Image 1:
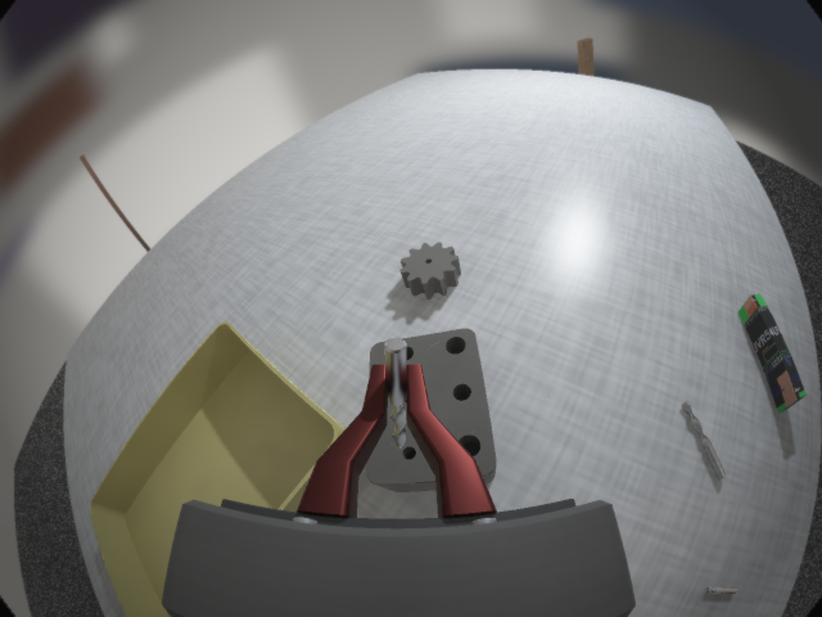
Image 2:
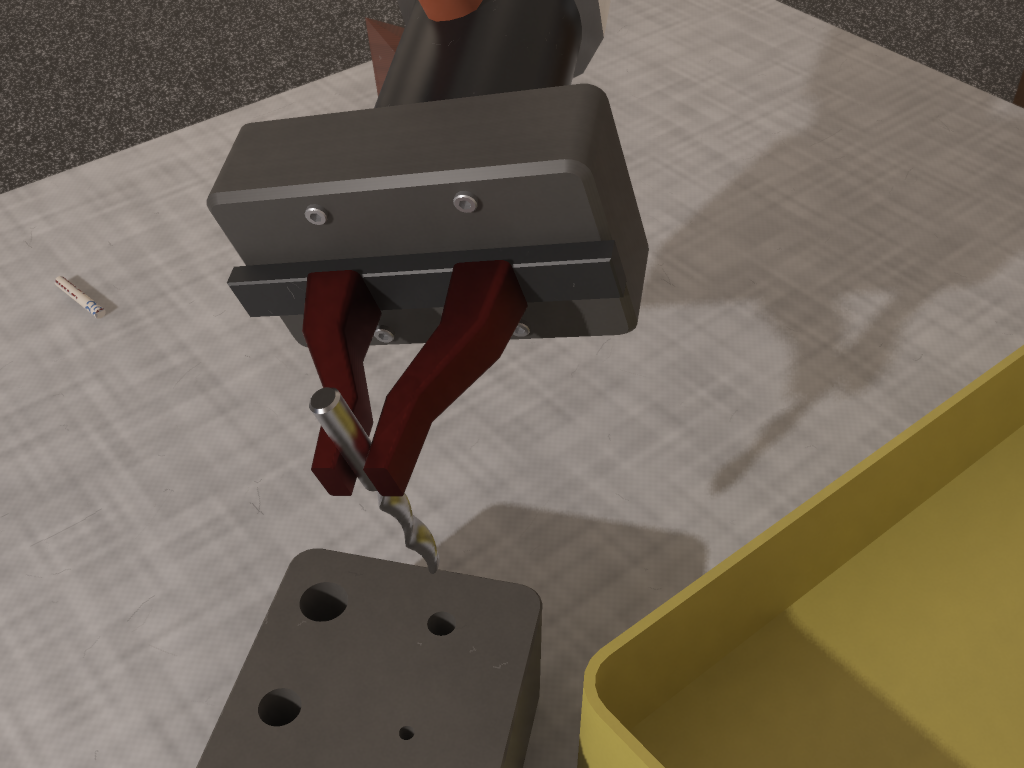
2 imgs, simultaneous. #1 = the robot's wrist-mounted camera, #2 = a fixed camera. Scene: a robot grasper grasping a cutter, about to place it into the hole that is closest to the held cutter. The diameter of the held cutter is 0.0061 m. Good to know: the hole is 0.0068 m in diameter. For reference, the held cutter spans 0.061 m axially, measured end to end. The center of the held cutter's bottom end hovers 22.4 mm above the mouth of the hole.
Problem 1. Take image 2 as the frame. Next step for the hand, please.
Tilt the cutter's rear end 17° to the right and 6° away from the viewer, pivoting on its leading end. Move the cutter 0.8 mm to the right and 0.6 mm toward the viewer. Then push it straight in.
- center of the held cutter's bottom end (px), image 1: (399, 442)
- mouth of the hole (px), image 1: (409, 453)
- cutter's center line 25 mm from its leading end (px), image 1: (397, 412)
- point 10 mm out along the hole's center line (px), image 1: (404, 448)
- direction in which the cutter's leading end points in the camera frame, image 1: [-0.01, 0.78, 0.63]
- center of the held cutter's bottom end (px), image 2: (433, 561)
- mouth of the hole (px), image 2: (441, 623)
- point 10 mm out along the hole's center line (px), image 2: (439, 597)
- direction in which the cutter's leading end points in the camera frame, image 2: [0.28, 0.61, 0.74]
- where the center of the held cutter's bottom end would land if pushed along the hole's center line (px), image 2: (437, 621)
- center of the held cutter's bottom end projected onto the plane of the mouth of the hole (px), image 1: (411, 453)
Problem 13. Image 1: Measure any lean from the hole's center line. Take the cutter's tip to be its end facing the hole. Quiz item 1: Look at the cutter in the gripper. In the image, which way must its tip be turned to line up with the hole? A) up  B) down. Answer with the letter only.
A
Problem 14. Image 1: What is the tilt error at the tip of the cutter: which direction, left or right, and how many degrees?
Left, 14°
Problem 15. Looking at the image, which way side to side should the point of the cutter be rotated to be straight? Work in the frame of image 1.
Right
